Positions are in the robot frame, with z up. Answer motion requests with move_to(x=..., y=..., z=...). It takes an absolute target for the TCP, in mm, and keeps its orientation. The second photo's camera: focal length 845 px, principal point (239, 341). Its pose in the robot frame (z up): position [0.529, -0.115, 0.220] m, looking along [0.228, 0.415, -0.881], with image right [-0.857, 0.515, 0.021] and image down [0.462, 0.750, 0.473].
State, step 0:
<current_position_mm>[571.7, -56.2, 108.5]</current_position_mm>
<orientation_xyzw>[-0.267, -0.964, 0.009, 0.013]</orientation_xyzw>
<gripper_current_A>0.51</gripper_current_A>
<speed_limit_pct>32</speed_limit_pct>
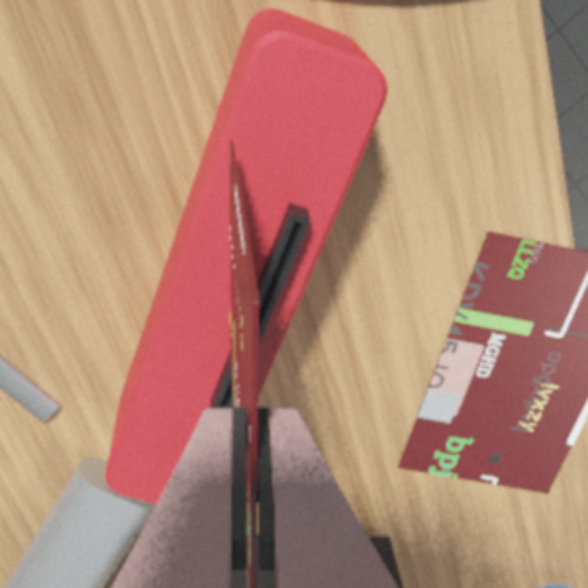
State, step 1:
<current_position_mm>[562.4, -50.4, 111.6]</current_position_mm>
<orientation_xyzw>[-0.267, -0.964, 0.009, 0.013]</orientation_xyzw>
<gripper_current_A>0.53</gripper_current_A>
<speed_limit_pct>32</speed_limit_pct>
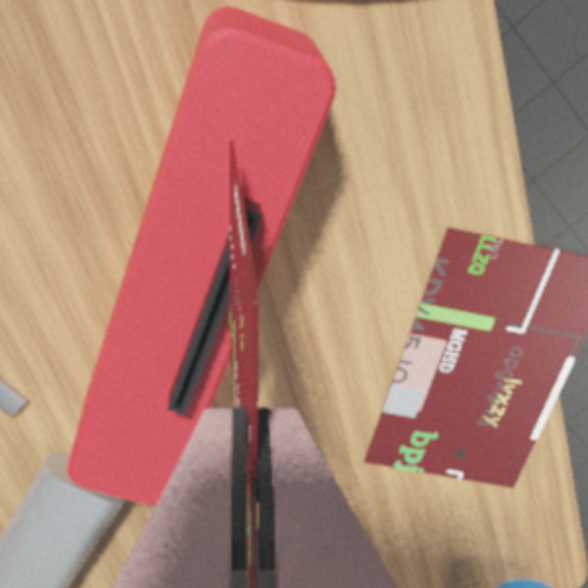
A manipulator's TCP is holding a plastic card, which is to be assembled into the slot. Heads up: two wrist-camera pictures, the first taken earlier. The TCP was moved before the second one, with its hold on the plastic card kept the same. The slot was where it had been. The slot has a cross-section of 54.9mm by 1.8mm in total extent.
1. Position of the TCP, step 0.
[571.7, -56.2, 108.5]
